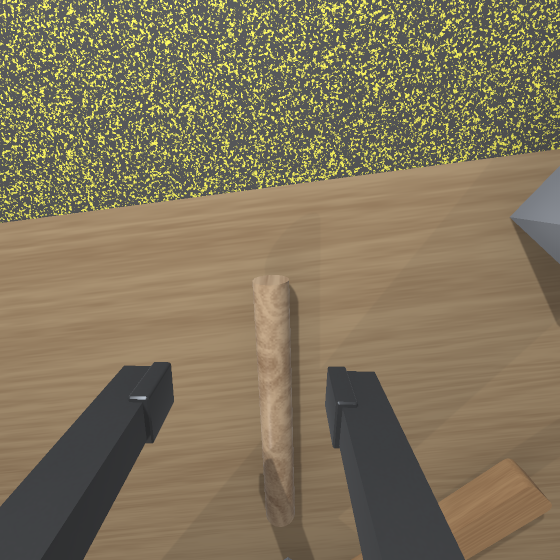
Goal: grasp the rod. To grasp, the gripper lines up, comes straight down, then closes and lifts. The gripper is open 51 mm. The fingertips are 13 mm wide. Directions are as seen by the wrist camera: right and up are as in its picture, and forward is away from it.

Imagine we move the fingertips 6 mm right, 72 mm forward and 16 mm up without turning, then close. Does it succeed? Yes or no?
Yes

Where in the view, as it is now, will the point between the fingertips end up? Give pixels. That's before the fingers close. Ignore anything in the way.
(273, 313)
